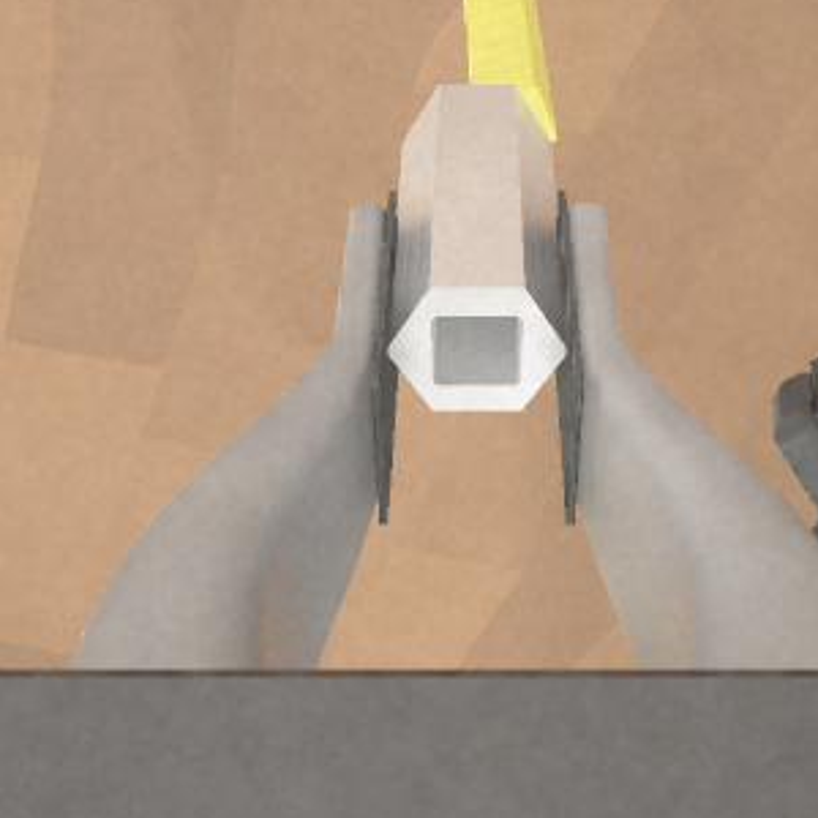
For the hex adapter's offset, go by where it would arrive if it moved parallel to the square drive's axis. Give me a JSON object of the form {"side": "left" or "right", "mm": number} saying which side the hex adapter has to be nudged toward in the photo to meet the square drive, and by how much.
{"side": "right", "mm": 3.7}
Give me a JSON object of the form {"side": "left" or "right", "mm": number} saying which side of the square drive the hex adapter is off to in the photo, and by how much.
{"side": "left", "mm": 3.7}
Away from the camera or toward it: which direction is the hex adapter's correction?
Toward the camera.
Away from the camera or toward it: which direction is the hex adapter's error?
Away from the camera.
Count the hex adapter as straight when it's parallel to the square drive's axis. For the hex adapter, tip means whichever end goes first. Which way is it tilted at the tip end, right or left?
right
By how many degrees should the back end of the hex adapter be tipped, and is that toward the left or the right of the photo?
2°, toward the right.
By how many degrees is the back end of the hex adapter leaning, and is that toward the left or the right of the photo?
2°, toward the left.
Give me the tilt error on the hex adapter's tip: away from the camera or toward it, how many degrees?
Away from the camera, 3°
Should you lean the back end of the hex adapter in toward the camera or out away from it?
away
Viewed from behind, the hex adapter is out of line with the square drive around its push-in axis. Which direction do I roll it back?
Counterclockwise
